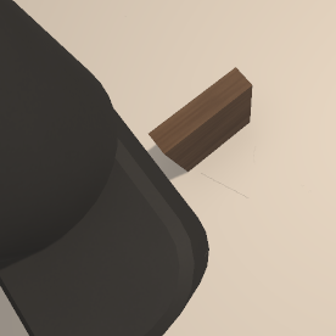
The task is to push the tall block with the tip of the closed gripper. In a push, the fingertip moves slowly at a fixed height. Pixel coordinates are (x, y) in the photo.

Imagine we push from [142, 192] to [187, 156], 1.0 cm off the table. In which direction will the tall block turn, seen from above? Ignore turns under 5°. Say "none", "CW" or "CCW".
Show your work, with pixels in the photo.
In the photo, it goes mostly right.
The center of mass is at [208, 126]. Projected to the push's height, it's at [212, 136].
The push's line passes through the center of mass.
Pushing right, through the center of mass, slides it with almost no turn.
Answer: none
